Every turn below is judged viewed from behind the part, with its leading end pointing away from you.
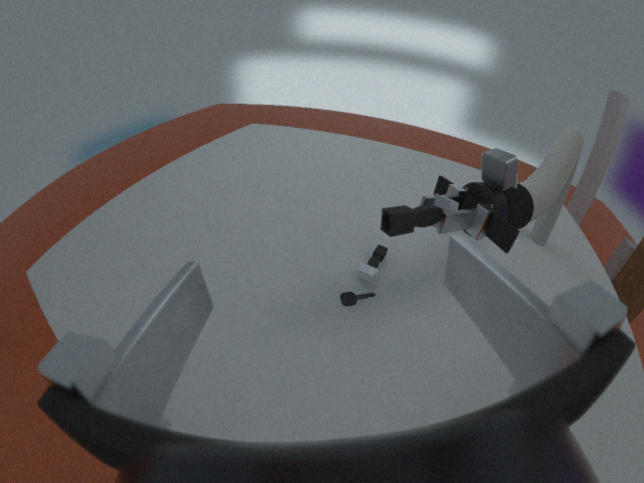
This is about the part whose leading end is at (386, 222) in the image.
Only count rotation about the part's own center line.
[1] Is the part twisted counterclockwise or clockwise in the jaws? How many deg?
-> Clockwise, 10.9°
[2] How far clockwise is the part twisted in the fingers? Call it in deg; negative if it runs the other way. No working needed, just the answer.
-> 10.9
